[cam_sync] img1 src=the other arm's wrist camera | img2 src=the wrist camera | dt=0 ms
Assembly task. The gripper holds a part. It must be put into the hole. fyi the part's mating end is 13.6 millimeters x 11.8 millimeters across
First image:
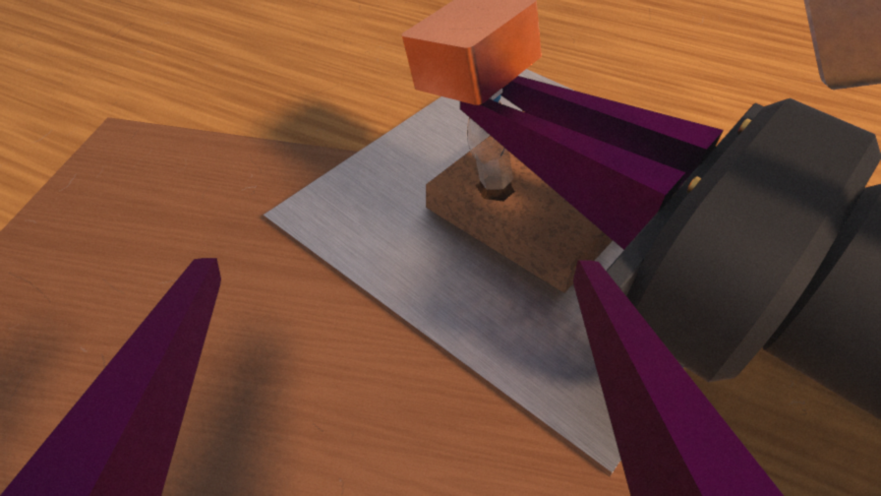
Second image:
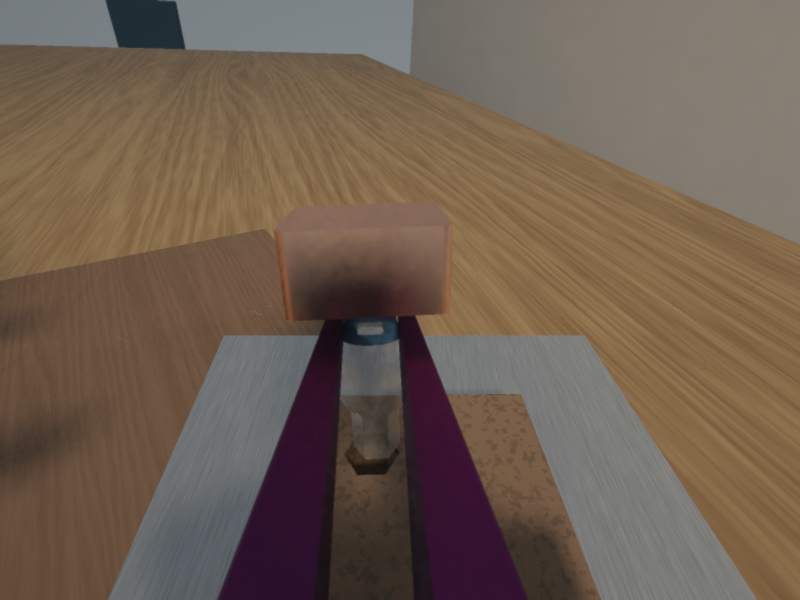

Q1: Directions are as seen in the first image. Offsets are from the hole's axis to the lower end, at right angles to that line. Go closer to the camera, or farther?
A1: Closer.

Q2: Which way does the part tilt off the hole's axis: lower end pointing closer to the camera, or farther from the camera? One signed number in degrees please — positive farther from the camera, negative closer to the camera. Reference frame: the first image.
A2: -4.3

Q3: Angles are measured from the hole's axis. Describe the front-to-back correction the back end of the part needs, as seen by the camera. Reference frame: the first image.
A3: Leaning toward the camera

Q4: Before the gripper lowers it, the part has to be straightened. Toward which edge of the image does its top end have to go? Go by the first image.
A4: Right

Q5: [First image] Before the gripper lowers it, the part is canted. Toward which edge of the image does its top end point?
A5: Left

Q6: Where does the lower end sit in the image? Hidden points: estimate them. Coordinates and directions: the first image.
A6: (496, 180)

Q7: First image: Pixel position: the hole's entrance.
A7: (495, 188)

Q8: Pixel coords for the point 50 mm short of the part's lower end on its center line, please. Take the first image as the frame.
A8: (477, 66)

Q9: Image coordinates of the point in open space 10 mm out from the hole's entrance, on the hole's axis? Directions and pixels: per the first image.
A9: (497, 169)

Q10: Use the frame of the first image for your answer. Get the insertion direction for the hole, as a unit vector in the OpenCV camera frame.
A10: [-0.01, 0.67, 0.75]

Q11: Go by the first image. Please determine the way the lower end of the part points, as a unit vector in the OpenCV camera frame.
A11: [0.20, 0.73, 0.66]

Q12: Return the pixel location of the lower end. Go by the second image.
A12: (377, 445)

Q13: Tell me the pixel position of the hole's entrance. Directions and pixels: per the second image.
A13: (371, 452)

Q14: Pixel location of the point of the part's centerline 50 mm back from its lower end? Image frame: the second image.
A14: (368, 284)

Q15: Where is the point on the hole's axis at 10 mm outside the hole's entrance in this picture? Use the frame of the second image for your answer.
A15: (372, 430)

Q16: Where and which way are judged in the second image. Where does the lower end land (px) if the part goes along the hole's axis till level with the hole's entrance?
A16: (376, 449)

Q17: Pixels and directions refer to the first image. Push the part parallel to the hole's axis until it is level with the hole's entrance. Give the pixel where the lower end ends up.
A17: (496, 185)

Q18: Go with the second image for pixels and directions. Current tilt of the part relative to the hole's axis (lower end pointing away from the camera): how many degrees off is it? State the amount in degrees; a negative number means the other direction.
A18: -12.8

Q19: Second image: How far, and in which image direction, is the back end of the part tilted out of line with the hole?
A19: 3.7° to the left

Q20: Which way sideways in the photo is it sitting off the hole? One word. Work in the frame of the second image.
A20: right

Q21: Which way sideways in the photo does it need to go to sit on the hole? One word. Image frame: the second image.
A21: left
